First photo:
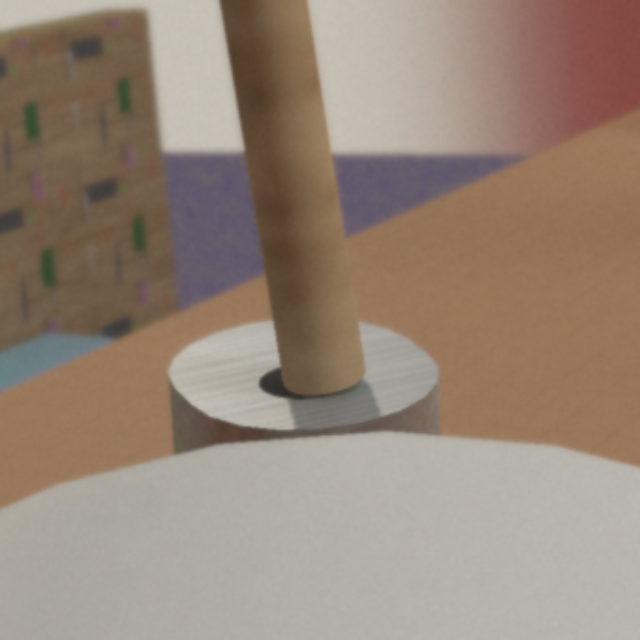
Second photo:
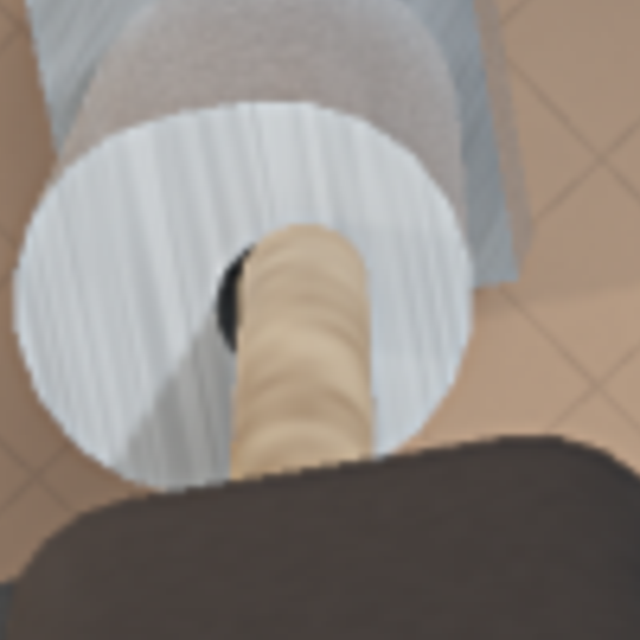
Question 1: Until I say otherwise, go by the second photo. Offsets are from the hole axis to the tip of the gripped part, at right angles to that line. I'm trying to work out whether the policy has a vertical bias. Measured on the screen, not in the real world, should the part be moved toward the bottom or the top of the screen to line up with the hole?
Bottom

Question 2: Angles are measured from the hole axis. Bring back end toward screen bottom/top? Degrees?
Toward screen top, 6.2°

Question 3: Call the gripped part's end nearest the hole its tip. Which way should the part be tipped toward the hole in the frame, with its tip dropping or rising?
dropping

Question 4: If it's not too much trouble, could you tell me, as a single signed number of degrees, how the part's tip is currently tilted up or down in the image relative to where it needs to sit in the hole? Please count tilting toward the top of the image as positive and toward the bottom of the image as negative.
+6.2°

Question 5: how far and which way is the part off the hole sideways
0.8 mm right

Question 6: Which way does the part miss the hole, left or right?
right

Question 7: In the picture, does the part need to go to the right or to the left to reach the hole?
It needs to go to the left.
